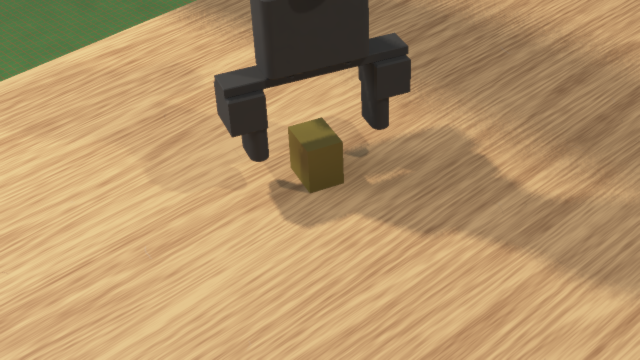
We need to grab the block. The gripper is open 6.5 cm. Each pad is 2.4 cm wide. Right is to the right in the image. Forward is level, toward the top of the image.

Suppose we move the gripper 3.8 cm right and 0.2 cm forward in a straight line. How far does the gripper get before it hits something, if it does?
About 1.9 cm
